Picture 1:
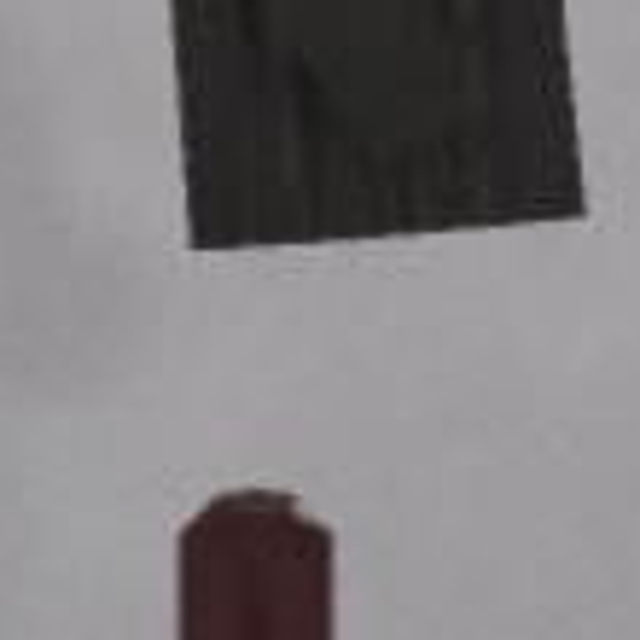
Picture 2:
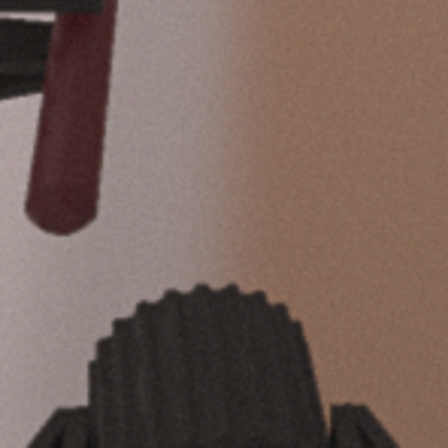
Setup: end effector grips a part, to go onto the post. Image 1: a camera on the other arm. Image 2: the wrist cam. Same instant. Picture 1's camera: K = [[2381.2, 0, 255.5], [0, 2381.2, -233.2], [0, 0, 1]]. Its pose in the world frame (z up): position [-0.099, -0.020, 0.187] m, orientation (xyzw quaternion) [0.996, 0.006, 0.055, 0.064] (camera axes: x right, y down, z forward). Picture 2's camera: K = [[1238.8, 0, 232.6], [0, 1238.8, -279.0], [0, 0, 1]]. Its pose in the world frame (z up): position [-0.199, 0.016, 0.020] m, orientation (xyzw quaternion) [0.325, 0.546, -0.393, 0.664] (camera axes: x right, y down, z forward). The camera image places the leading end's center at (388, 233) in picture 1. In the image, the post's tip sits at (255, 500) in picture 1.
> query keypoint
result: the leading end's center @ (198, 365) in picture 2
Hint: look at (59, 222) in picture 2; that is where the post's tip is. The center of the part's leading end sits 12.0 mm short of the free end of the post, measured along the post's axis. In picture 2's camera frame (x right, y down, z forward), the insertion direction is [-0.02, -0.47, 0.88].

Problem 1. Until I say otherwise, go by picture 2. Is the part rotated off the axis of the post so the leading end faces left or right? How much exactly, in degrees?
left, 7 degrees
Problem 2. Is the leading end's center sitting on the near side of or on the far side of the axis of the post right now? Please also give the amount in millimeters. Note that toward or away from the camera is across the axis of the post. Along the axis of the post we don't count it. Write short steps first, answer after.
Picture 2: leading end at (198, 365), post at (59, 222)
Picture 1: leading end at (388, 233), post at (255, 500)
Let g be the gap along the axis, d the offset away from picture 2's camera, and s the offset to the right in picture 2
s ≈ 16.4 mm
In picture 2 it looks 13.0 mm out along the axis: 0.77 g + 0.64 d - 0.04 s = 13.0
In picture 1 it looks 8.0 mm across the axis (right is positive): 1.0 d + 0.07 s = 8.0
Solving: g = 12.0 mm, d = 6.9 mm
Answer: far side, 6.9 mm
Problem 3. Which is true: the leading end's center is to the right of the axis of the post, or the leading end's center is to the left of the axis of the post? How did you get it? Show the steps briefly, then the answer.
Leading end at (198, 365), post at (59, 222)
Gap along the axis ≈ 12.0 mm
Pushed straight on, it lands at (199, 269)
Its miss has a component of 143.2 px right
Scale that way ≈ 8.72 px/mm
Offset = 143.2 / 8.72 = 16.4 mm
Answer: right
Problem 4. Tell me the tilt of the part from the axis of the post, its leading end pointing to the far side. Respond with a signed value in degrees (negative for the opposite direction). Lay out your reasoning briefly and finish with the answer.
If it were straight, the part would be seen about 56° from end-on
It's seen about 51° from end-on
Its rear end leans 56 - 51 = 5° to the near side, so its leading end points to the far side
Answer: +5
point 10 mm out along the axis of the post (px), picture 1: (255, 312)
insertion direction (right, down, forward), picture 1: [0.00, 1.00, -0.06]
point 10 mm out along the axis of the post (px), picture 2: (49, 300)
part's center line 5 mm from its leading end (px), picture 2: (204, 407)
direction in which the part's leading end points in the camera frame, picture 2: [-0.14, -0.39, 0.91]
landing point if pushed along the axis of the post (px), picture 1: (388, 434)
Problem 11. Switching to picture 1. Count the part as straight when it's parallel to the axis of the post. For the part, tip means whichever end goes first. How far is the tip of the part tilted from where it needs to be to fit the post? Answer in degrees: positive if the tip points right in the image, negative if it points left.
+5°
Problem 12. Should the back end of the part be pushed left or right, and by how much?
Right, 5°
